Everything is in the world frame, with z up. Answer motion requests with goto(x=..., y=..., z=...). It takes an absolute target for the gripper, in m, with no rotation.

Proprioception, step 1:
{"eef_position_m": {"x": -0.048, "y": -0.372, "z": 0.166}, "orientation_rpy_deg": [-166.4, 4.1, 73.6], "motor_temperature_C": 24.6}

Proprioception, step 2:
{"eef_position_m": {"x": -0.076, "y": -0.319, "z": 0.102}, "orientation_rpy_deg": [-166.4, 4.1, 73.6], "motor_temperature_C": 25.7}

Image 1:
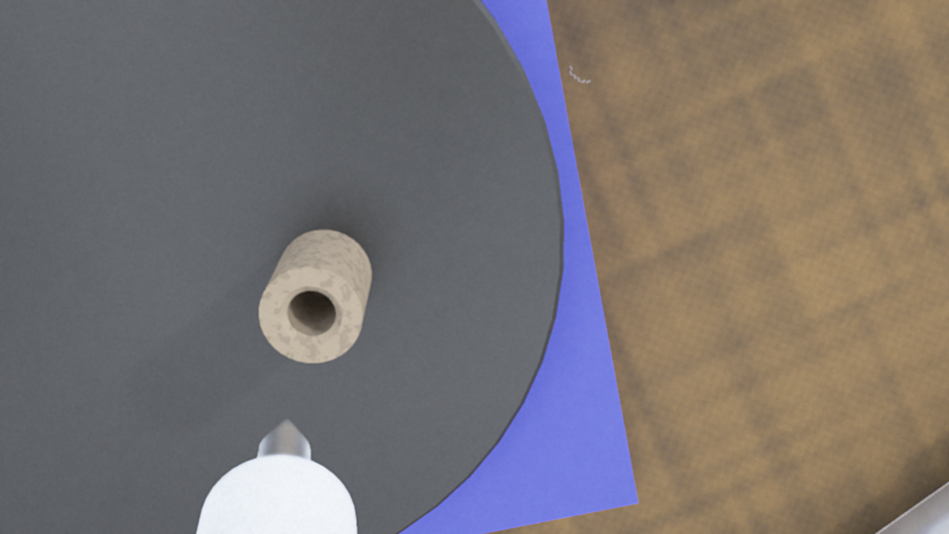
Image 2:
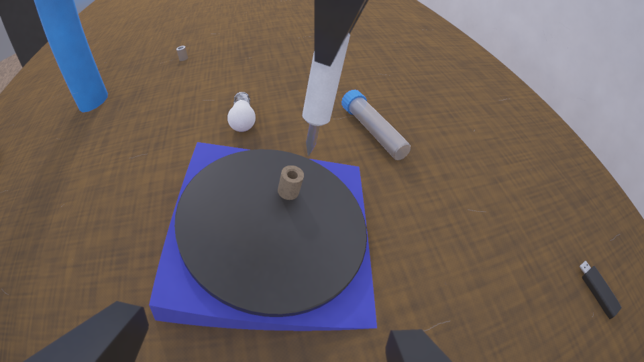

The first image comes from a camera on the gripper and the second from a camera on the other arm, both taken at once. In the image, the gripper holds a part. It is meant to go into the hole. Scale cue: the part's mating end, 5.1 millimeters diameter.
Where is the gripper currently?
{"x": -0.076, "y": -0.319, "z": 0.102}
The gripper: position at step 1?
{"x": -0.048, "y": -0.372, "z": 0.166}
